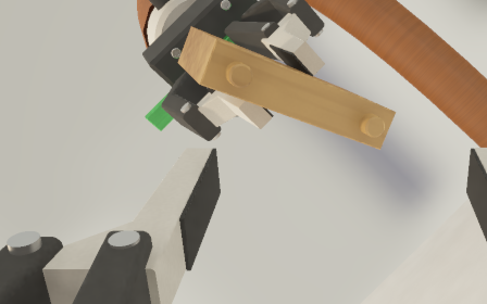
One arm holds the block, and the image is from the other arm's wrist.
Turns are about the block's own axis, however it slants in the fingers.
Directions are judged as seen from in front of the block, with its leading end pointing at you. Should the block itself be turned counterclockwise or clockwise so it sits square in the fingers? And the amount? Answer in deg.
Clockwise, 24 deg

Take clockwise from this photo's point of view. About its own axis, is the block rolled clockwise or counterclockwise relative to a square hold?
Counterclockwise
